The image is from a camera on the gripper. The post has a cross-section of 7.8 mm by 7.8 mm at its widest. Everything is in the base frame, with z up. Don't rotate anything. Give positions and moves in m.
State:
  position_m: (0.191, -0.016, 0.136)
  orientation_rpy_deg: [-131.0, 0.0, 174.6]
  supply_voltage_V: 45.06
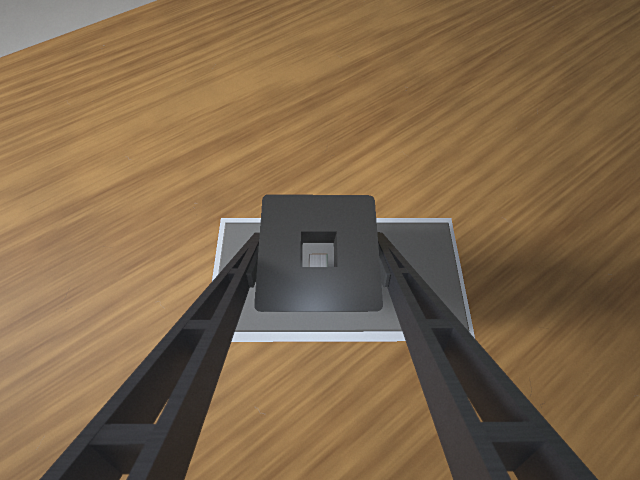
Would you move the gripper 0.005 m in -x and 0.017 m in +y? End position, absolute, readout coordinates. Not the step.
(0.186, 0.001, 0.136)
